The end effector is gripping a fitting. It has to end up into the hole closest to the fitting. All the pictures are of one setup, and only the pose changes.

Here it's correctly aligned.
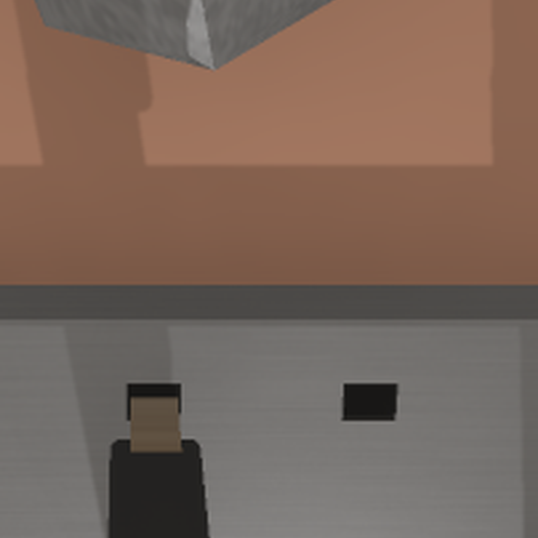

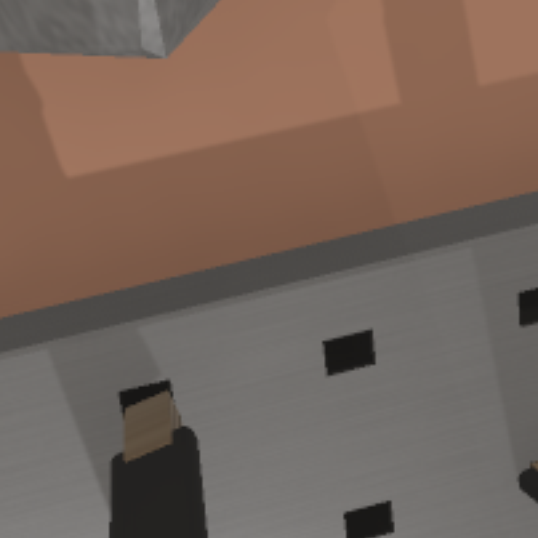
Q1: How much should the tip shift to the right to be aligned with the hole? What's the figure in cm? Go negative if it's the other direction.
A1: 0.01
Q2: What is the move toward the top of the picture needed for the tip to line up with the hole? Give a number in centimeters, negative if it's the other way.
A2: 0.01

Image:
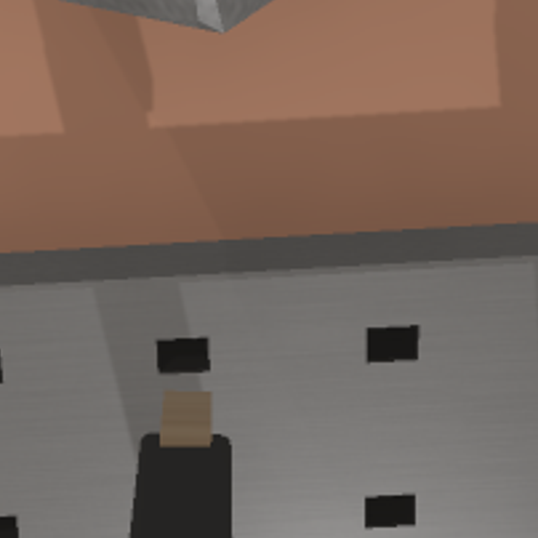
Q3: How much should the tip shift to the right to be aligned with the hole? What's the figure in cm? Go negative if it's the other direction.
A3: 0.00
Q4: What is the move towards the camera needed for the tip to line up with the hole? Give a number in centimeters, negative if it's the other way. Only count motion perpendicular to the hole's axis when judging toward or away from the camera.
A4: 0.11

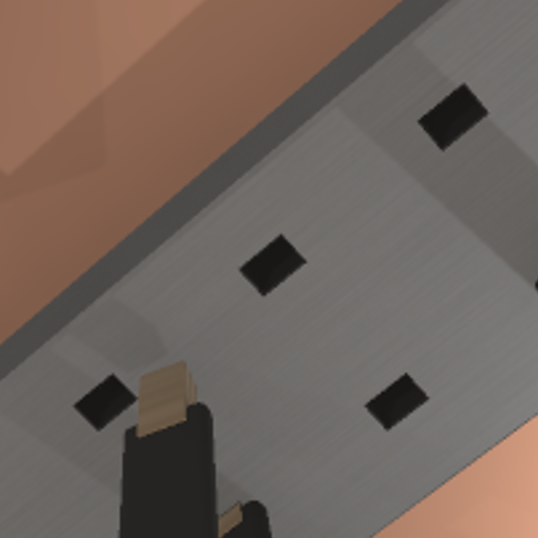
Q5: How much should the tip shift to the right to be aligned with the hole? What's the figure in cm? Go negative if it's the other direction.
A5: -0.70
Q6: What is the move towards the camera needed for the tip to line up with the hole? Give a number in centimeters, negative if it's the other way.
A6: -0.36

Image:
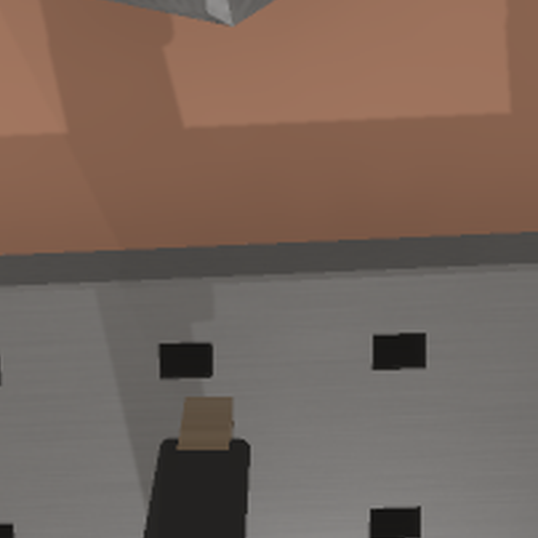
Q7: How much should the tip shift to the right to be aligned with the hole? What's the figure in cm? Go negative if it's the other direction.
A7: -0.20
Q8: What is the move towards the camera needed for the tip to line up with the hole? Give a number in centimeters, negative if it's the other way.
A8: 0.32

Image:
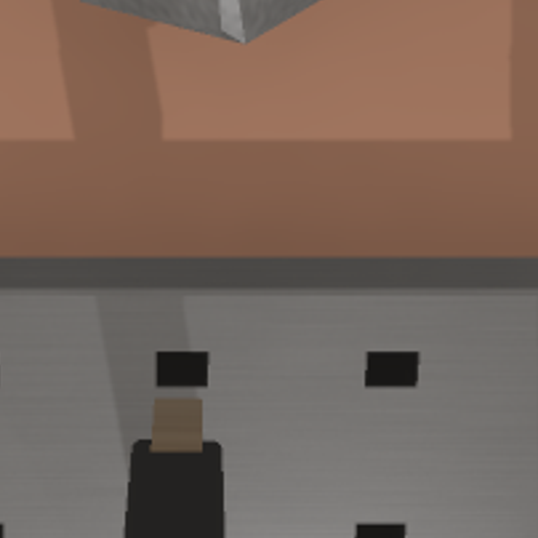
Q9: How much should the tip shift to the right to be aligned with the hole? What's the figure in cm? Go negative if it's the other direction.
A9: 0.08
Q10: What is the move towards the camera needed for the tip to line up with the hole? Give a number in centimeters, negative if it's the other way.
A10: 0.13

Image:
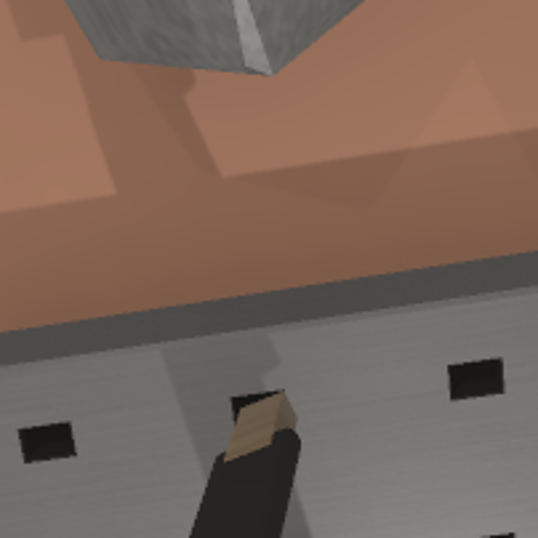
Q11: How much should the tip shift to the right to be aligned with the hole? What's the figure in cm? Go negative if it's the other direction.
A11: -0.10
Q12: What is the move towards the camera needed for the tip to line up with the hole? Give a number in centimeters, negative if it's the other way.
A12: -0.11

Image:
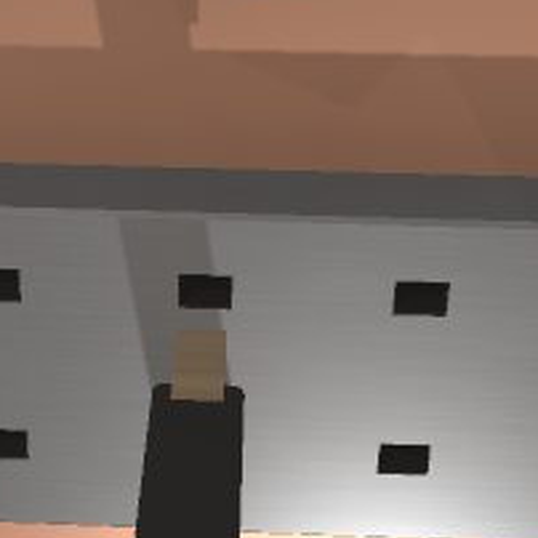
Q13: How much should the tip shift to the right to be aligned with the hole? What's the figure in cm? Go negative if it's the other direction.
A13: -0.01
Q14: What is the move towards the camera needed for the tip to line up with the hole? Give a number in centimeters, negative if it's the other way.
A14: 0.01
